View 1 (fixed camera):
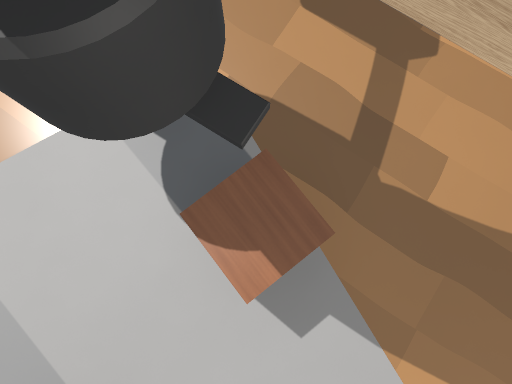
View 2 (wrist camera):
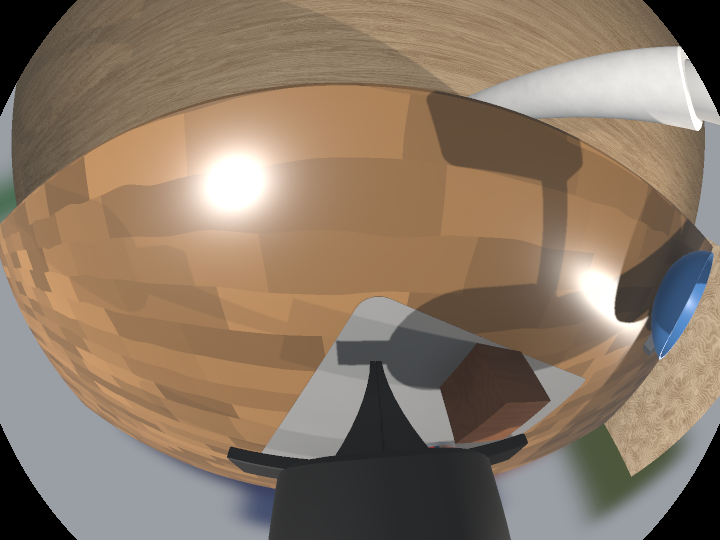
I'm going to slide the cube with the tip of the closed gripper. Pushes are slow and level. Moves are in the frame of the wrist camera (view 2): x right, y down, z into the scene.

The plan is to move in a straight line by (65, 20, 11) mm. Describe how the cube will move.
It slides along with almost no turn.

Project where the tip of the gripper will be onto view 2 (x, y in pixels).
(471, 379)

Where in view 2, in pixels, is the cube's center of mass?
(493, 395)
